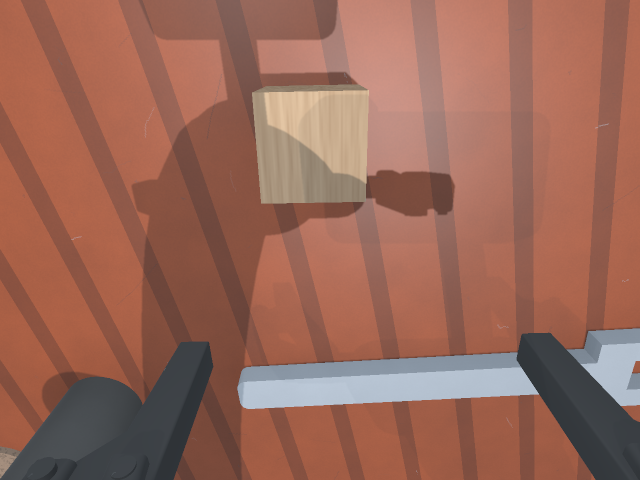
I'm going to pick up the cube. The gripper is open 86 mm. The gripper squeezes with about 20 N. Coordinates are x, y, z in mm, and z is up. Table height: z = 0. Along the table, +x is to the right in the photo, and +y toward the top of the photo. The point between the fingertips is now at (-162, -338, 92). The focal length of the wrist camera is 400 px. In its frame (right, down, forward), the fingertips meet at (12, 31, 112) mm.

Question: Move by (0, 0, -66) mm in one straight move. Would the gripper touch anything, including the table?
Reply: No.

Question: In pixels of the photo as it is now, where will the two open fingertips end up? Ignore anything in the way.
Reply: (249, 253) and (449, 247)

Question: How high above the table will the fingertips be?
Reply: 26 mm
